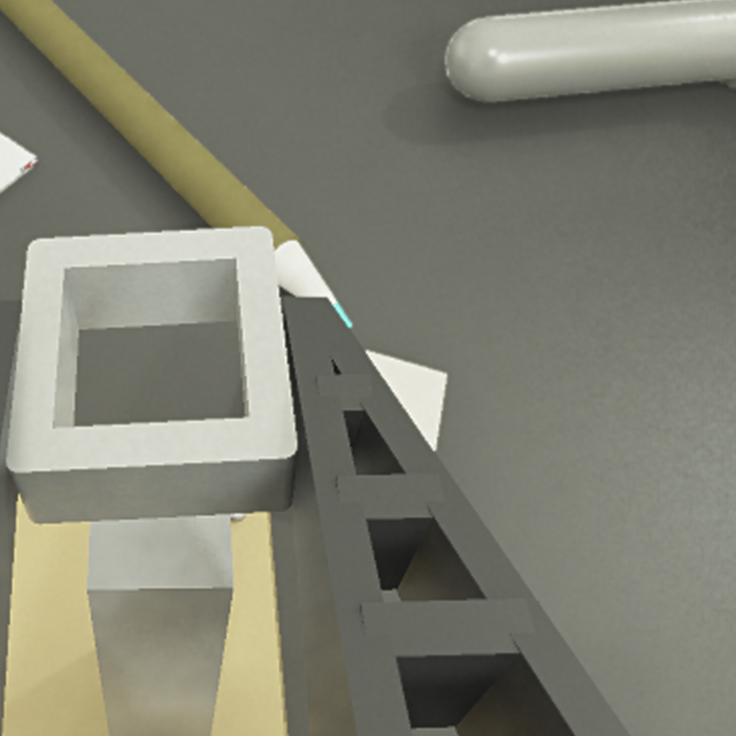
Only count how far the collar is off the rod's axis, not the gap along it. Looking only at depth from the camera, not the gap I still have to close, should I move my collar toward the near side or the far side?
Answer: Toward the near side.

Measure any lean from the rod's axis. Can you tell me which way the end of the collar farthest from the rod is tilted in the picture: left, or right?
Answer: Left

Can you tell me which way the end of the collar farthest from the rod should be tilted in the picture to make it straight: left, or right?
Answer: Right
